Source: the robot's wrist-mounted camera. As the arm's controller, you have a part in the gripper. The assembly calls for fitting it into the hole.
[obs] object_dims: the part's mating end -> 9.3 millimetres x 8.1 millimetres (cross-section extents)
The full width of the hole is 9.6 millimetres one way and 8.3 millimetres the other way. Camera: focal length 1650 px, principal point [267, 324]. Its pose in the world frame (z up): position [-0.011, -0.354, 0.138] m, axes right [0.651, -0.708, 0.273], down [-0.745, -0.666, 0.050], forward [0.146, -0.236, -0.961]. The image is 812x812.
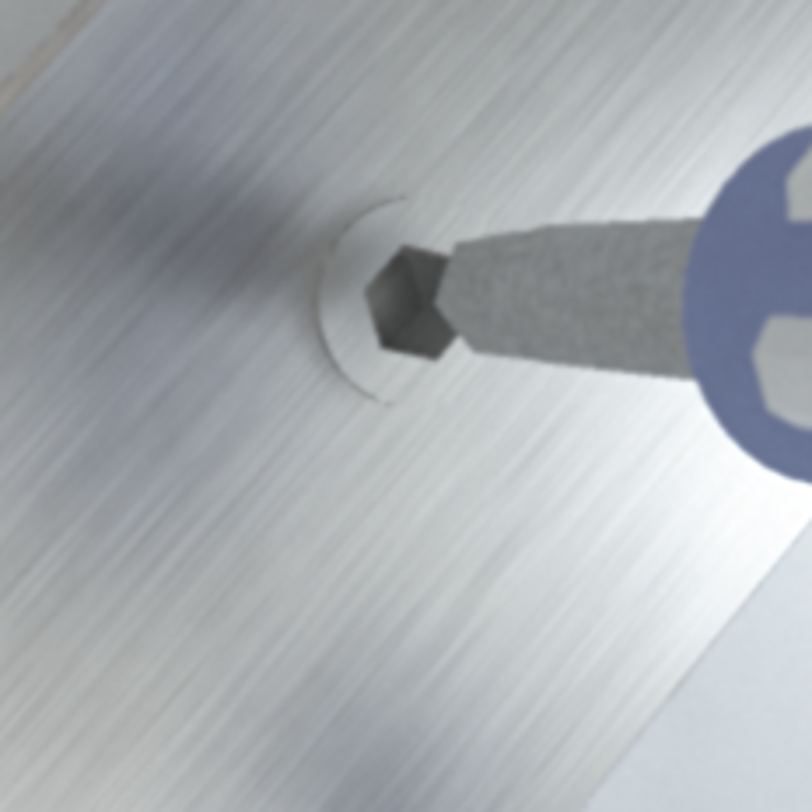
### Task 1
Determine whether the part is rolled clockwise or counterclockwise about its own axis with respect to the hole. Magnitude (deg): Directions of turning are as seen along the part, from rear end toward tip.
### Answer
23° counterclockwise
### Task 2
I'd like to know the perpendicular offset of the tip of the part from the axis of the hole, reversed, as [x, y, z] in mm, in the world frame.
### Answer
[-1.9, 0.4, 0.0]
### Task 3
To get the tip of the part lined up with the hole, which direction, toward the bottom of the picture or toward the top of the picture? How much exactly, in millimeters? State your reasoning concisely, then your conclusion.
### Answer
Tip at [490, 291], hole at [420, 303]
Gap along the axis ≈ 9.7 mm
Pushed straight in, it lands at [439, 287]
Its miss has a component of 17.1 px toward the top of the picture
Scale that way ≈ 12.92 px/mm
Offset = 17.1 / 12.92 = 1.3 mm
Answer: 1.3 mm down
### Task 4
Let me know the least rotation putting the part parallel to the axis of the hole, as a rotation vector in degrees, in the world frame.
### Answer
[-1, -2, 0]
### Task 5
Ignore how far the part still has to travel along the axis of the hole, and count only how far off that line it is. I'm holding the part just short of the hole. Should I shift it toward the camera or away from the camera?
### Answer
I should shift it toward the camera.
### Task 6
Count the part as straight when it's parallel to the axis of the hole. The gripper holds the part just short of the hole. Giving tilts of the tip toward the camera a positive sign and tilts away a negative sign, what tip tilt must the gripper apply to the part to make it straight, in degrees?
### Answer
-2°
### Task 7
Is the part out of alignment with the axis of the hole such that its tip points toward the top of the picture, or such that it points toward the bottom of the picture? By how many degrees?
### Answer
1° down
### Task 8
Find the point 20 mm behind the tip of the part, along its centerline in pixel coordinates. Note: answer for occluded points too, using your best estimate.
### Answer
[633, 297]
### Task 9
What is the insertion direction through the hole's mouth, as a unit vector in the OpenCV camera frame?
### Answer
[-0.27, -0.05, 0.96]
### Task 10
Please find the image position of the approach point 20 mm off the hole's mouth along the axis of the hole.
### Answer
[530, 314]
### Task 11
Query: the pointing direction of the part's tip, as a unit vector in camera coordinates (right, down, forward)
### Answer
[-0.30, -0.04, 0.95]
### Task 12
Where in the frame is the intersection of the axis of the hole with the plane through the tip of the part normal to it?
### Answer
[469, 308]
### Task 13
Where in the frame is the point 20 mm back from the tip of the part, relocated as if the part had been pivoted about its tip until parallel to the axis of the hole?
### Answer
[623, 302]
